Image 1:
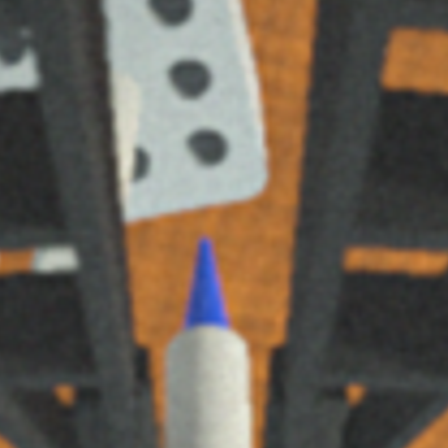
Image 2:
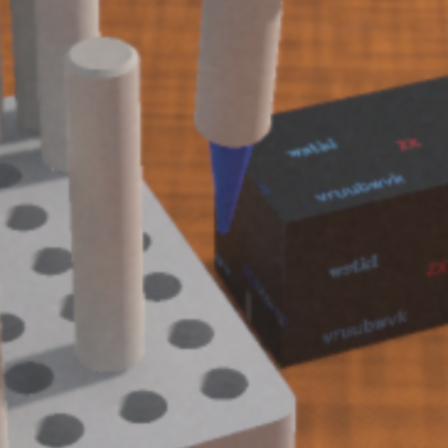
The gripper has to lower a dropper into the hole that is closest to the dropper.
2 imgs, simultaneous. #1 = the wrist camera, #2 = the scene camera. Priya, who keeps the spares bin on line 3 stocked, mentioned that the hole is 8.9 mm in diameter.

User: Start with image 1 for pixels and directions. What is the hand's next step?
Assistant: Tilt the dropper's tail end 11 deg towards the camera, pivoting on its leading end. Move the dropper 0.9 mm towards the camera. Then slide it straight in.
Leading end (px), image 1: (204, 240)
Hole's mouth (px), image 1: (206, 148)
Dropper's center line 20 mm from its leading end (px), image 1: (205, 325)
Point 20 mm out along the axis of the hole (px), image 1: (206, 196)
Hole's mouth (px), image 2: (222, 383)
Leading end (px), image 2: (223, 229)
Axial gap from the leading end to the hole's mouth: 34.2 mm
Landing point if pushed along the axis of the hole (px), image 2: (222, 387)
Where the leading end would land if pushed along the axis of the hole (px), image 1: (205, 152)

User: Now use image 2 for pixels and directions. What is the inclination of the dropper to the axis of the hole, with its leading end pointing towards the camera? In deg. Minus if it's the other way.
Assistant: -11

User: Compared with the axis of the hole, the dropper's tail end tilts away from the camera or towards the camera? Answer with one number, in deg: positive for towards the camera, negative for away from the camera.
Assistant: 11

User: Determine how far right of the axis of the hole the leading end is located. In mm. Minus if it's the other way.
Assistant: -0.1
